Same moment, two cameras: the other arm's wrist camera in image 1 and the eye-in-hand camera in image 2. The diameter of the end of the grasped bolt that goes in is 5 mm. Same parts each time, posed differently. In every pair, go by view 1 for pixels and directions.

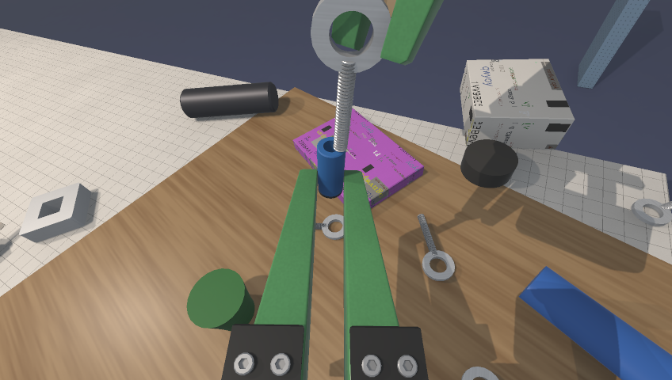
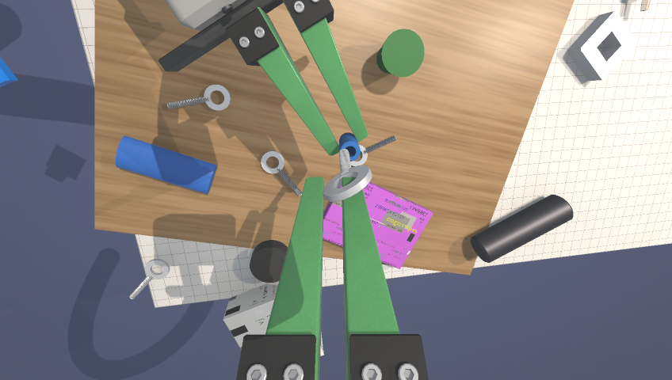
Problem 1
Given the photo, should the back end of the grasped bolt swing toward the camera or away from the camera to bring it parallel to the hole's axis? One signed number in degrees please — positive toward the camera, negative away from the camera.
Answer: 3
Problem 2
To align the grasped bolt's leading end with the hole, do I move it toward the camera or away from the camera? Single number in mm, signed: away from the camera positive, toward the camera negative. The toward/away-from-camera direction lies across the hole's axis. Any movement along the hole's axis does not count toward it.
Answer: 0.8
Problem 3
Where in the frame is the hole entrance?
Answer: (331,146)
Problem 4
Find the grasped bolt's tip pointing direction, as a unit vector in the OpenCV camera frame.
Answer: [-0.06, 0.63, 0.78]

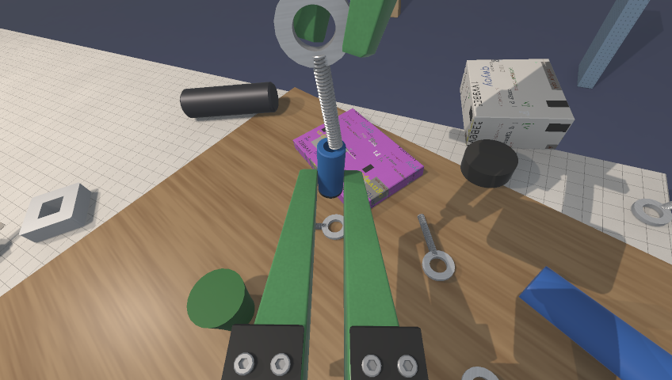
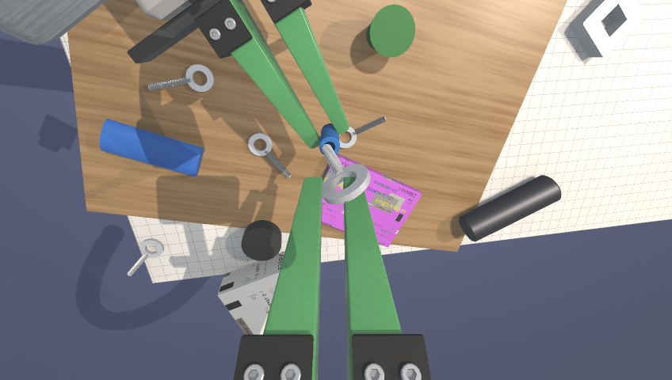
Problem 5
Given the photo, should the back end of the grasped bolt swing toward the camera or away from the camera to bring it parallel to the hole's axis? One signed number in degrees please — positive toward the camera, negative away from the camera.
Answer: 6
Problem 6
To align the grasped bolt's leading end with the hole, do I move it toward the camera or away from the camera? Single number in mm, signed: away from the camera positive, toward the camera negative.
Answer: 0.2
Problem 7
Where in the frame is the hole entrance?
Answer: (331,146)
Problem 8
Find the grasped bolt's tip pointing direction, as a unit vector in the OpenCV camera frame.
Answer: [0.14, 0.68, 0.72]
